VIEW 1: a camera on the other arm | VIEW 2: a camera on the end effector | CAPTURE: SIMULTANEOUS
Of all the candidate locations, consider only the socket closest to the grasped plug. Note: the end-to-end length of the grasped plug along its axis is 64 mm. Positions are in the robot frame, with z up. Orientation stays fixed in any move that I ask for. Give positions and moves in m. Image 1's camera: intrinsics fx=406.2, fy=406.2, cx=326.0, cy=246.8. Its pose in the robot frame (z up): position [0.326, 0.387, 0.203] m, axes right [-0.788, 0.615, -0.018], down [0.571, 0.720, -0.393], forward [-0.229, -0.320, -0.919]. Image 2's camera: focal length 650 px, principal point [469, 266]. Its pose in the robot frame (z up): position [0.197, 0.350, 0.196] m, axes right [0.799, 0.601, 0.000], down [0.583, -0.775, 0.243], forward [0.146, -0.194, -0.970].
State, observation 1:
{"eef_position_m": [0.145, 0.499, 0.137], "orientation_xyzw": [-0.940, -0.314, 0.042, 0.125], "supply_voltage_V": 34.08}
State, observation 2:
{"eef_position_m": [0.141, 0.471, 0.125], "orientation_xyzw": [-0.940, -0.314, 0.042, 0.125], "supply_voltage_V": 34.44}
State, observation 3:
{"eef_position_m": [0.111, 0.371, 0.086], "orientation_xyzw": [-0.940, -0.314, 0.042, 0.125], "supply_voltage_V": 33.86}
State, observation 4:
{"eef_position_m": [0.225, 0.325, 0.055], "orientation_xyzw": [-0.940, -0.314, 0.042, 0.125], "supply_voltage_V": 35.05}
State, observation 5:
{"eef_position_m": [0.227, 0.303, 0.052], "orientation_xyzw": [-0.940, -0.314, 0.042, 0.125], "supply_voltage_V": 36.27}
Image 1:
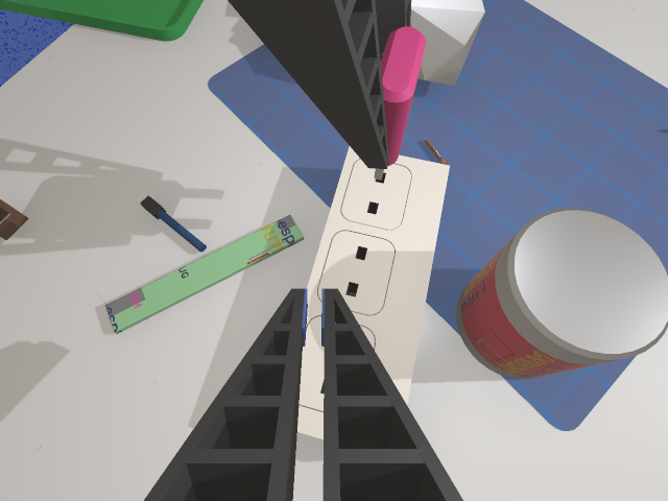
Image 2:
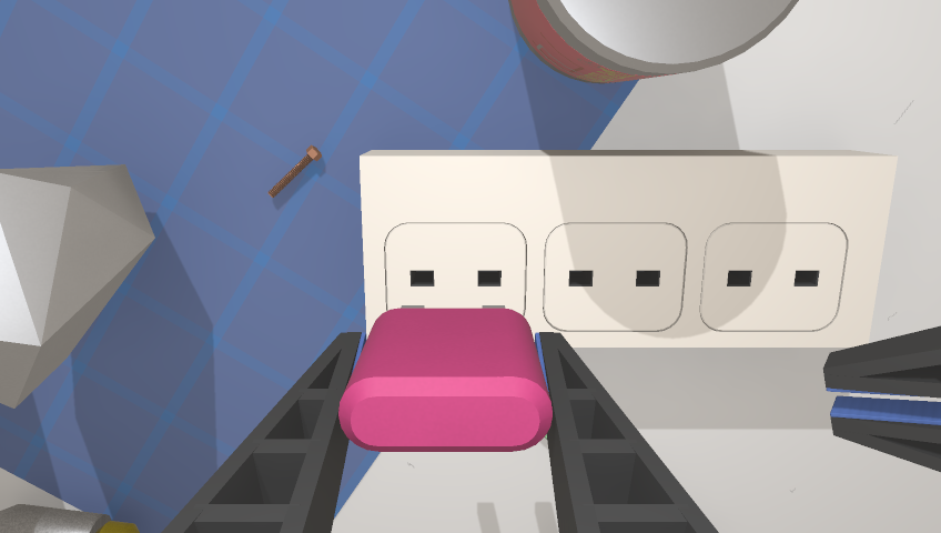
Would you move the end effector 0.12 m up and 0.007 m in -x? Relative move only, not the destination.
[-0.007, 0.000, 0.120]
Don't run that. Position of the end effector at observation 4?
[0.225, 0.325, 0.055]
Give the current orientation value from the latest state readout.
[-0.940, -0.314, 0.042, 0.125]
